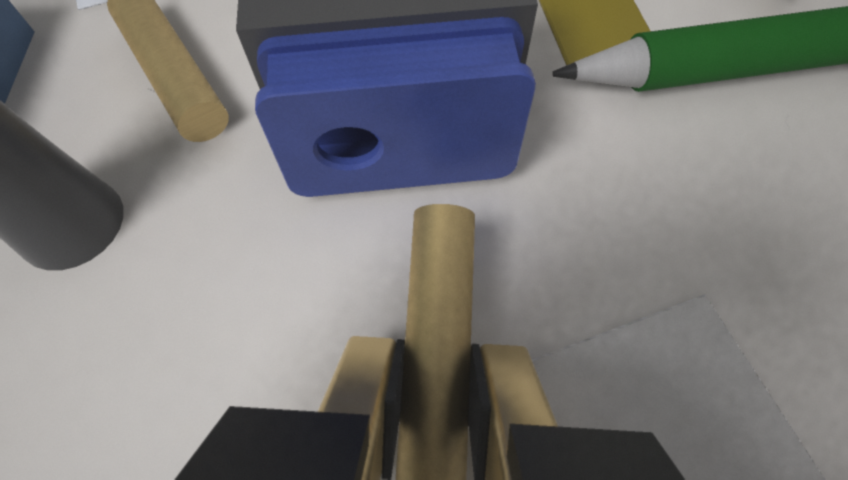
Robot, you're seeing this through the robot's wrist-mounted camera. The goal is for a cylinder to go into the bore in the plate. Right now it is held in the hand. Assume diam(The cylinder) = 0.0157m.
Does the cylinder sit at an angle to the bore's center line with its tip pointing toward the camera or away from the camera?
toward
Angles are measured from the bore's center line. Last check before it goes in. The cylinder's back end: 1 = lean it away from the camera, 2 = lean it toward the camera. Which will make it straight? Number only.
2
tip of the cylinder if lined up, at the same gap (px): (352,214)
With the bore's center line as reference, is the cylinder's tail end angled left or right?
left
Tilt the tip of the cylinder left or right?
Left
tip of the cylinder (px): (444,215)
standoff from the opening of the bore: 19.6 mm
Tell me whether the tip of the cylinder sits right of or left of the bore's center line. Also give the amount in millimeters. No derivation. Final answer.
23.0 mm right
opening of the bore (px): (348,149)
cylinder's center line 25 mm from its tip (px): (439,312)
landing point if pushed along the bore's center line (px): (435,152)
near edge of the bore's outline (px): (344,130)
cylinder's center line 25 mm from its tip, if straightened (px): (457,307)
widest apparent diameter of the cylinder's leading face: 61 px
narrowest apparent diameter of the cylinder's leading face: 21 px
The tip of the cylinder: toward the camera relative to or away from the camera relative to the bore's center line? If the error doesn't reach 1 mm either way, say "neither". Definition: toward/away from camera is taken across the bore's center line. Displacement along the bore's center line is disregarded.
away
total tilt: 14°
